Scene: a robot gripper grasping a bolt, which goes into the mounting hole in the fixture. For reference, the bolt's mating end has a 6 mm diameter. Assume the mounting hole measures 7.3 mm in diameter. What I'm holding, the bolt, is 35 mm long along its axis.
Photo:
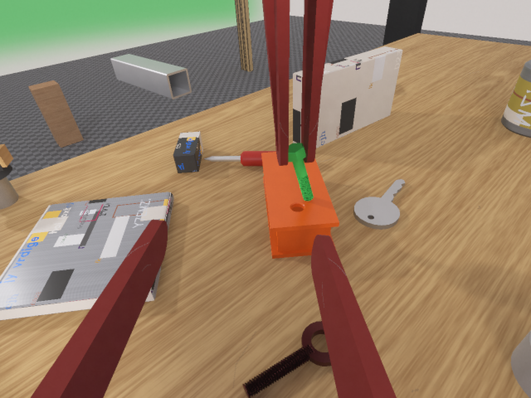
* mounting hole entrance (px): (297, 206)
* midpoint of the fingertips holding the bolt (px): (294, 160)
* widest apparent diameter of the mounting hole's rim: 13 px
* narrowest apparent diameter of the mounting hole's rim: 8 px
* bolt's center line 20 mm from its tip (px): (300, 170)
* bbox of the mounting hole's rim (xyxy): [290, 202, 304, 211]
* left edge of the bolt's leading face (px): (303, 198)
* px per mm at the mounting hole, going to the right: 1.8
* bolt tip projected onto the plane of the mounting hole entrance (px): (308, 198)
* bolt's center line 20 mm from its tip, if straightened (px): (309, 168)
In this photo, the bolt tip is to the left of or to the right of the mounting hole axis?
right
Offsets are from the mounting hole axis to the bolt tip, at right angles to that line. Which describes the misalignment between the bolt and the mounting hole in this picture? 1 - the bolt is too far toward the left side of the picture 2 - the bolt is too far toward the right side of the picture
2
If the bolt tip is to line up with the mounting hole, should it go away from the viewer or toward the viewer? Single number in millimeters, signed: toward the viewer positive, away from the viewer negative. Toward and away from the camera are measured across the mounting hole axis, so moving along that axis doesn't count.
7.4
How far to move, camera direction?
7.4 mm toward the camera.
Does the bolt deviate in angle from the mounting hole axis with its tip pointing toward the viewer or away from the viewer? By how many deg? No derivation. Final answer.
4° away
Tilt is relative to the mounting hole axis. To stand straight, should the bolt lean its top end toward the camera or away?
away
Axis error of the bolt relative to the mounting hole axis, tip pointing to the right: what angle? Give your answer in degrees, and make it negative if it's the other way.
14
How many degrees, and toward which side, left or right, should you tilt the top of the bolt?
14 degrees, right
